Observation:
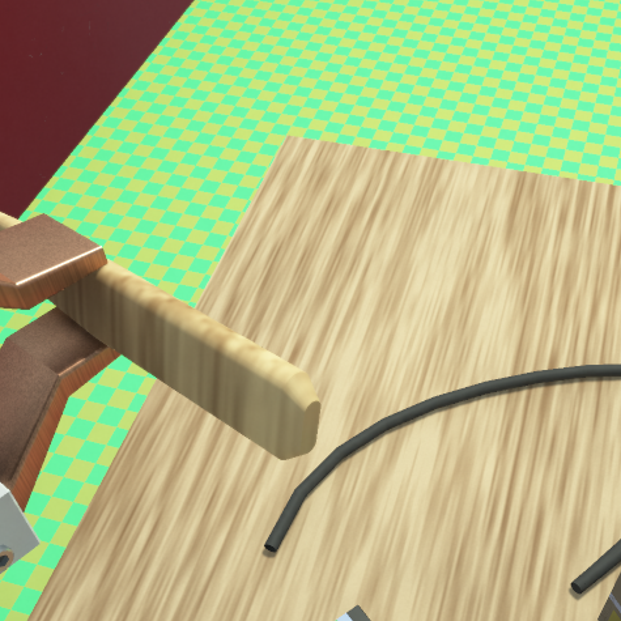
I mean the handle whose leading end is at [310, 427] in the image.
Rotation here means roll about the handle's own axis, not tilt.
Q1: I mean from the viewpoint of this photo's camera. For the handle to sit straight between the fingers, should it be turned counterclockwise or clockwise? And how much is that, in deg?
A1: Counterclockwise, 19°
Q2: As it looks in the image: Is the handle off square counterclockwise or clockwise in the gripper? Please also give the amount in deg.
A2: Clockwise, 19°
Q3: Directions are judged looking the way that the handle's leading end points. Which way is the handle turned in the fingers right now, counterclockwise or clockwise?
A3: Counterclockwise
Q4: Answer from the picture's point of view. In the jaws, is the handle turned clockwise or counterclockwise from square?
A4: Clockwise
